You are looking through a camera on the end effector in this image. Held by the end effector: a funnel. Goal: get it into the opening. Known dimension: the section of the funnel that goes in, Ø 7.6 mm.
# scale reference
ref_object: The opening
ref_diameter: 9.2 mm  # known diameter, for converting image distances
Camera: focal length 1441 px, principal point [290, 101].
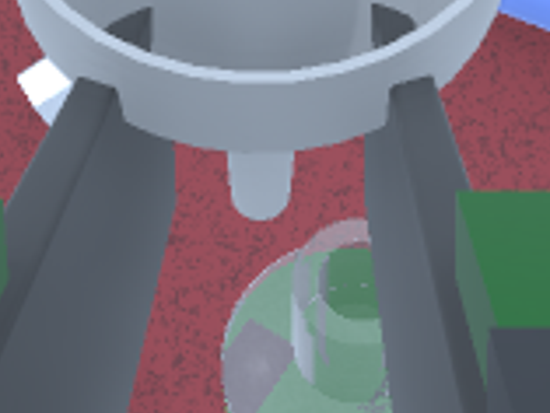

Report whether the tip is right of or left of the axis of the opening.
Left
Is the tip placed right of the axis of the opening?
No
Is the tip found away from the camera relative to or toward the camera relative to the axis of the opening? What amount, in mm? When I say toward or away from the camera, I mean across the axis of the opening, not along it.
6 mm away
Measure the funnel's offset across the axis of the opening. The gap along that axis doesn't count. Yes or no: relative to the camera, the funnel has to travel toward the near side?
Yes
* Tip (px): [260, 193]
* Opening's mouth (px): [360, 280]
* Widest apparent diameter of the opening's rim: 86 px
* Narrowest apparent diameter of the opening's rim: 79 px
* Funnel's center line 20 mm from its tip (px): [260, 102]
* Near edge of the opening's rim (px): [361, 320]
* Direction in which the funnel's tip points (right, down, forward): [-0.02, 0.48, 0.88]
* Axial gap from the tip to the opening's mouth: 8 mm
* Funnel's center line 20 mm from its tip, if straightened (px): [254, 95]
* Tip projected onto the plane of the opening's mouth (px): [262, 225]
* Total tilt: 3°
